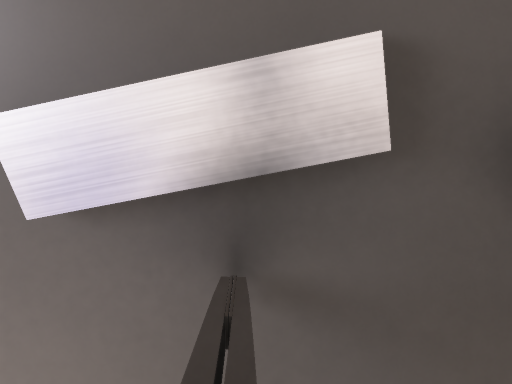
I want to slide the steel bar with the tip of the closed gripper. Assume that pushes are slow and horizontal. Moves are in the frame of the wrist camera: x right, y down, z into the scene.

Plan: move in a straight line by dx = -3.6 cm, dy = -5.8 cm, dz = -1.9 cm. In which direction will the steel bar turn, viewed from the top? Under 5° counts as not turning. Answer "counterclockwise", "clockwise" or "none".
clockwise
